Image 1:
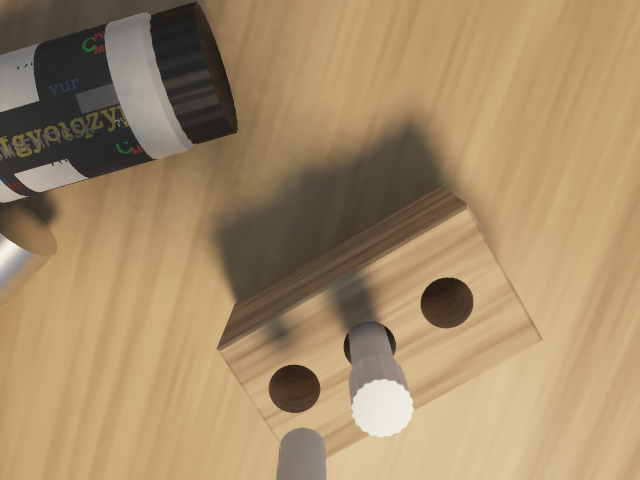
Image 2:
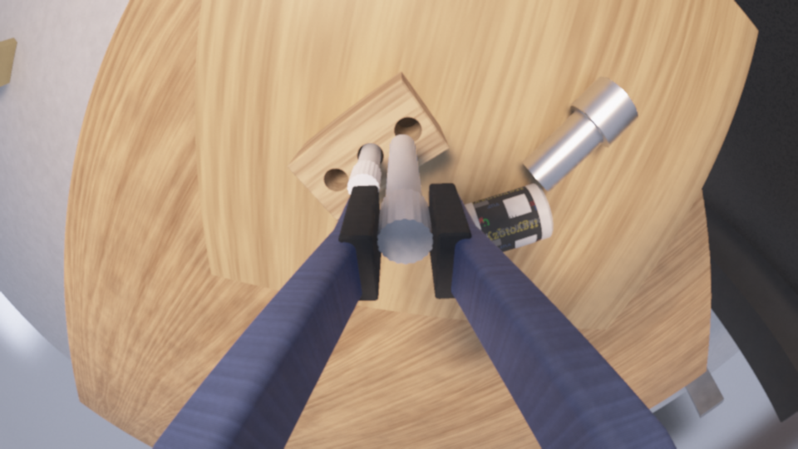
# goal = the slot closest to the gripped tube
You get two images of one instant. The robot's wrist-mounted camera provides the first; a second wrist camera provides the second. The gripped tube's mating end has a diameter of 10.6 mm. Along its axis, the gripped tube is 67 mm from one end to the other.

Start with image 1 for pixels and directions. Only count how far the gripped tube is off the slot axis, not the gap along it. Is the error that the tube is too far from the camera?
Yes

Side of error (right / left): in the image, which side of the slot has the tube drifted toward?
Right
